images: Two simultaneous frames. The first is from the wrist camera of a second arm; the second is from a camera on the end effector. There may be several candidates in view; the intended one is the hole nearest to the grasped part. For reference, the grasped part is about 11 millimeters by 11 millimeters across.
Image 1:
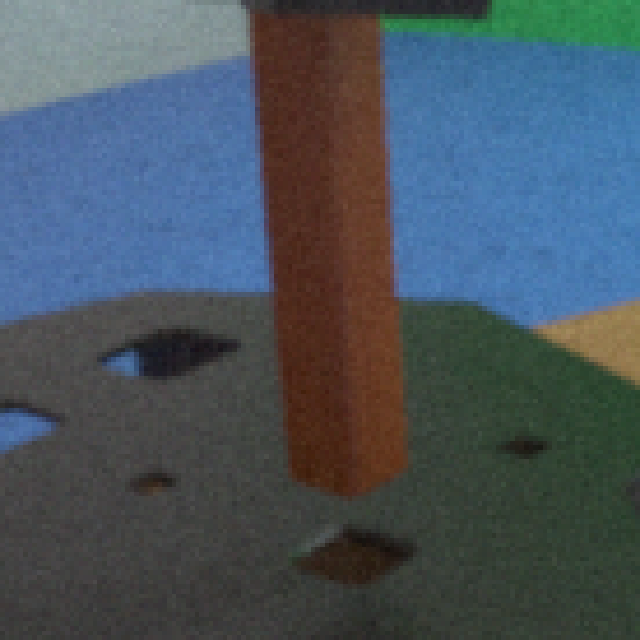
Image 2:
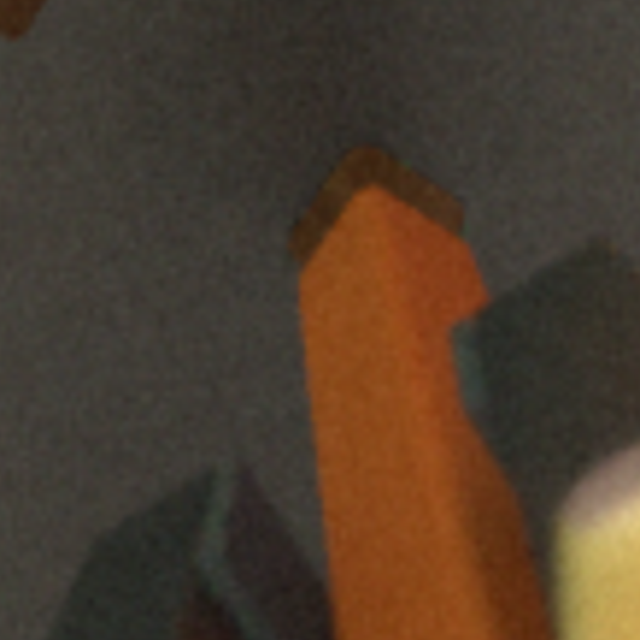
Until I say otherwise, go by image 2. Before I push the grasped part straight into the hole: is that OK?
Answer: Yes. It's lined up and straight, so push it straight in.
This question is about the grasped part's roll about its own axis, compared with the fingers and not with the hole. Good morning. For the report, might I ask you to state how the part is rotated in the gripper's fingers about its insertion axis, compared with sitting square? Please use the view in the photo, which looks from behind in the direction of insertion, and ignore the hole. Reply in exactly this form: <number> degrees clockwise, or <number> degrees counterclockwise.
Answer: 25 degrees counterclockwise
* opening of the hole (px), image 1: [353, 554]
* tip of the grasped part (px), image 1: [348, 471]
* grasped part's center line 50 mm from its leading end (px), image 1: [316, 44]
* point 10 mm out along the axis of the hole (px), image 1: [347, 480]
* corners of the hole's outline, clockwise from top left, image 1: [283, 561], [348, 522], [423, 547], [359, 589]
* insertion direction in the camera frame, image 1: [0.04, 0.90, 0.43]
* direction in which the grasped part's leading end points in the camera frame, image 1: [0.04, 0.90, 0.43]
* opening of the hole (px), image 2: [377, 233]
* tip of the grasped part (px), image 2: [384, 271]
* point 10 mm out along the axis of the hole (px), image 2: [386, 269]
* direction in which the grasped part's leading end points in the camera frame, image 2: [-0.07, -0.27, 0.96]
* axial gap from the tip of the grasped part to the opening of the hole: 11 mm
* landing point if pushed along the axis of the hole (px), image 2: [374, 232]
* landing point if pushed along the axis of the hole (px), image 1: [355, 553]
